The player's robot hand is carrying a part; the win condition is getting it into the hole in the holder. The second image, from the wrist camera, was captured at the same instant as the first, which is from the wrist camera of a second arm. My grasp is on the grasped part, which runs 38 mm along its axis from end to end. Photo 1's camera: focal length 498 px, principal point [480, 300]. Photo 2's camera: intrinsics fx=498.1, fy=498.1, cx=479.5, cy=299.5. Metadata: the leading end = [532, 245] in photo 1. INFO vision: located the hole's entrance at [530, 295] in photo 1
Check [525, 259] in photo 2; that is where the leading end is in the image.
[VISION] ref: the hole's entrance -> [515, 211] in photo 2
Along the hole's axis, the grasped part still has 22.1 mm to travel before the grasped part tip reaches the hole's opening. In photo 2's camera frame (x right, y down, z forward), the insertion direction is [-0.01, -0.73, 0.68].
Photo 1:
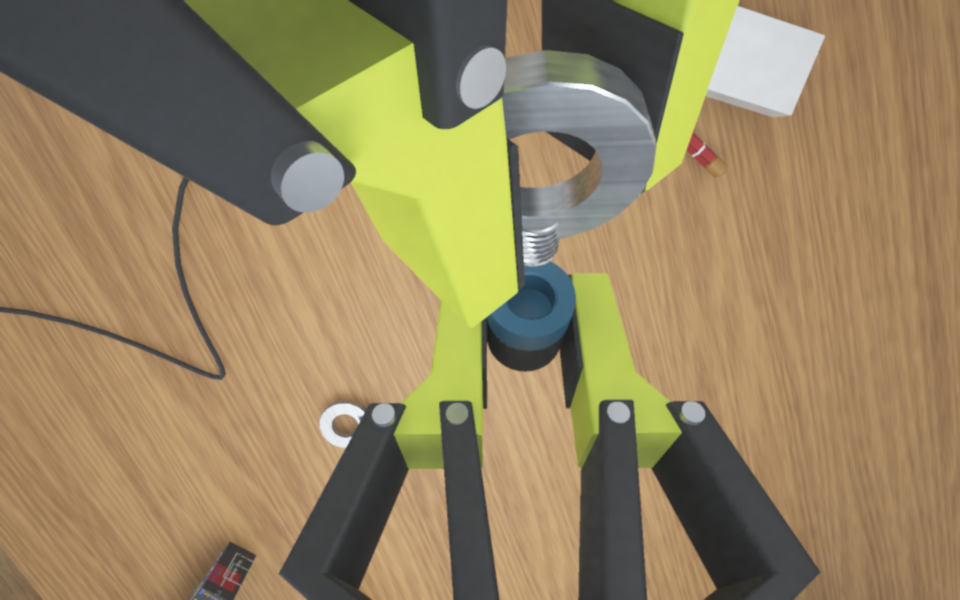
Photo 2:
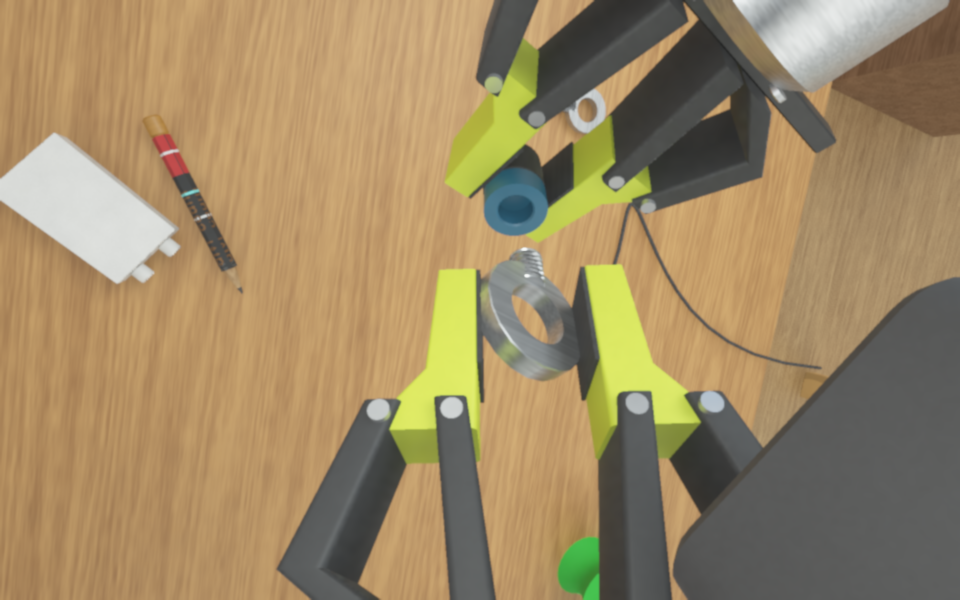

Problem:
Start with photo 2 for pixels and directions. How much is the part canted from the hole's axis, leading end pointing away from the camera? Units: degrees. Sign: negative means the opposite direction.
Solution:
-3
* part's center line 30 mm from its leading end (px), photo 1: [542, 118]
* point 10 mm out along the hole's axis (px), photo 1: [534, 273]
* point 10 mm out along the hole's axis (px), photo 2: [517, 231]
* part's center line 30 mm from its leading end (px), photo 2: [532, 344]
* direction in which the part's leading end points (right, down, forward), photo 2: [-0.01, -0.76, 0.65]
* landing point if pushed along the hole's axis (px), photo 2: [520, 212]
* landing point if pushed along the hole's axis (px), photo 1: [524, 297]
